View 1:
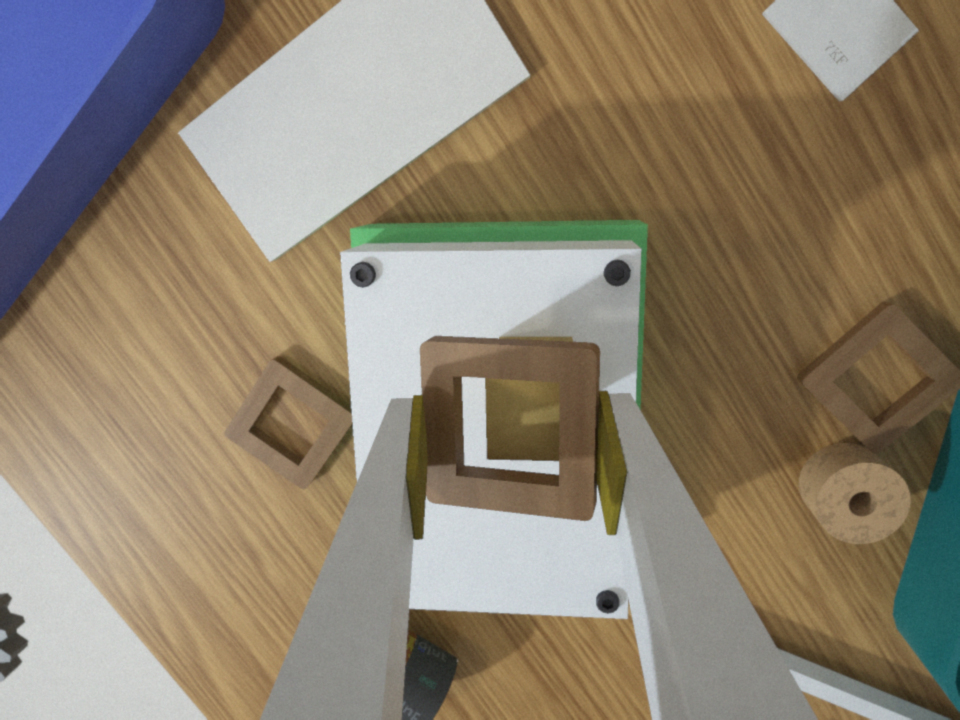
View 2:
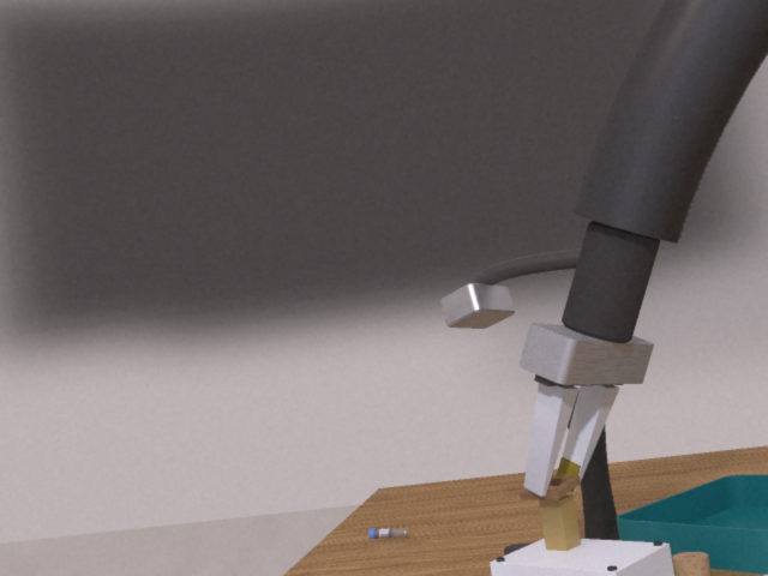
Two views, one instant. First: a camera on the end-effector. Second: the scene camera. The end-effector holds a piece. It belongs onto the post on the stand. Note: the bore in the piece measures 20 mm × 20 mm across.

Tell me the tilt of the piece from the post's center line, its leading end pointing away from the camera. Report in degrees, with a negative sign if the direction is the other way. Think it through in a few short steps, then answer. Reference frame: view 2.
If it were straight, the piece would be seen about 80° from end-on
It's seen about 72° from end-on
Its back end leans 80 - 72 = 8° toward the camera, so its leading end points away from the camera
=> 8
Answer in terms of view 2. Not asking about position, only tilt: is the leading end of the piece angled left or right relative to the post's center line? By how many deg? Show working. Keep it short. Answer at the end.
Leading end at (550, 491)
10 mm back along its center line: (547, 477)
If it were straight, that would be at (548, 477)
The difference has a component of 1.4 px left
At about 1.41 px/mm, that's 1.4 / 1.41 = 1.0 mm
Its back end leans asin(1.0 / 10) = 6° that way, so its leading end points right
=> Right, 6°
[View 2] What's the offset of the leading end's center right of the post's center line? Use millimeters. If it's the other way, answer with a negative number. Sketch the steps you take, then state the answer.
Leading end at (550, 491), post at (556, 497)
Gap along the axis ≈ 5.4 mm
Pushed straight on, it lands at (552, 498)
Its miss has a component of 4.1 px left
Scale that way ≈ 1.41 px/mm
Offset = 4.1 / 1.41 = 2.9 mm
=> -2.9
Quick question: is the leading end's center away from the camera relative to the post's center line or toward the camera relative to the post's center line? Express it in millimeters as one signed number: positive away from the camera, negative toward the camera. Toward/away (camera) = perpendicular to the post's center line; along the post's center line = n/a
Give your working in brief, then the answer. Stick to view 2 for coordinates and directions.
View 2: leading end at (550, 491), post at (556, 497)
View 1: leading end at (512, 421), post at (530, 419)
Let g be the gap along the axis, d the offset away from view 2's camera, and s the offset to the right in view 2
s ≈ -2.9 mm
In view 2 it looks 4.9 mm out along the axis: 0.98 g + 0.18 d = 4.9
In view 1 it looks -3.3 mm across the axis (right is positive): 0.75 d + 0.66 s = -3.3
Solving: g = 5.3 mm, d = -1.8 mm
=> -1.8
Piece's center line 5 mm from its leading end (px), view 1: (506, 430)
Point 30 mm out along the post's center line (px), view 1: (522, 482)
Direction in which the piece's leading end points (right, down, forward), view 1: [0.28, -0.25, 0.93]
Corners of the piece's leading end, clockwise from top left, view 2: (519, 499), (543, 482), (582, 482), (558, 500)
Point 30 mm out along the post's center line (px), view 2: (549, 455)
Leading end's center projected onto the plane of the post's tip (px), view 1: (514, 412)
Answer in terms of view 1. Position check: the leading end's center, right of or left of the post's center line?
Left
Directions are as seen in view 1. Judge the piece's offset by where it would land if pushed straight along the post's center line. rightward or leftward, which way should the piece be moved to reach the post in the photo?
rightward
